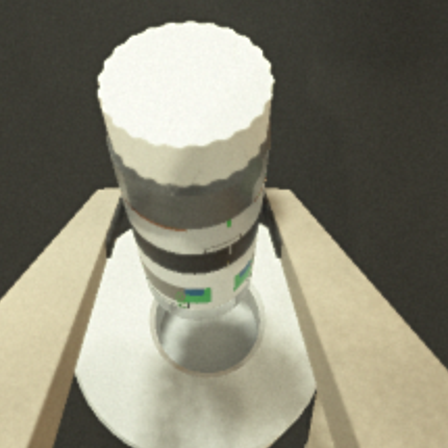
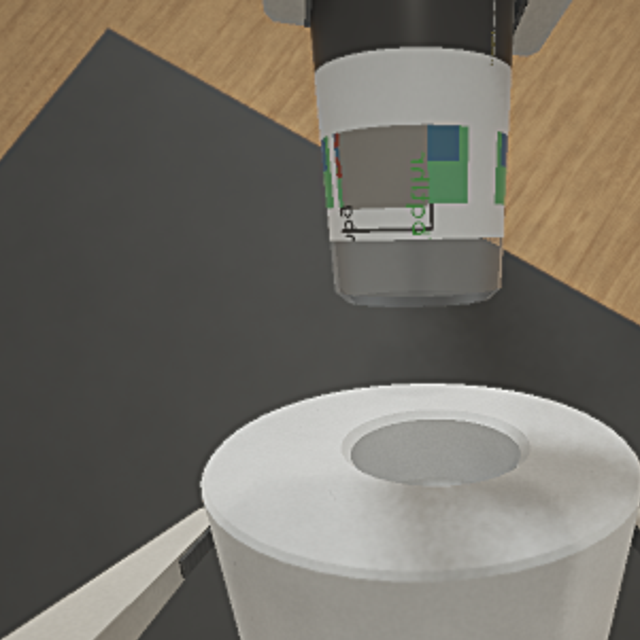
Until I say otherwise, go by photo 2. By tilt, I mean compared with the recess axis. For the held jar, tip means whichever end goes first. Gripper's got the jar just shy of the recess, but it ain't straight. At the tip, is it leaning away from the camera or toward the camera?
Toward
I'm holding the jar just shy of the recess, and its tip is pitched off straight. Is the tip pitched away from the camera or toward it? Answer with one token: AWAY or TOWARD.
TOWARD
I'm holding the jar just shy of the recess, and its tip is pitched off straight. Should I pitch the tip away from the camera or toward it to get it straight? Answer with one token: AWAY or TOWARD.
AWAY
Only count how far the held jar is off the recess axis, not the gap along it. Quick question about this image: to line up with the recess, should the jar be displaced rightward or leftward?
It should be displaced rightward.
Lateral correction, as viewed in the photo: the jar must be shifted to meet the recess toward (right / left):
Right
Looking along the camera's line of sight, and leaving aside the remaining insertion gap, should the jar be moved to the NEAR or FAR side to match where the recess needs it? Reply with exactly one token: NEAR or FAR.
NEAR
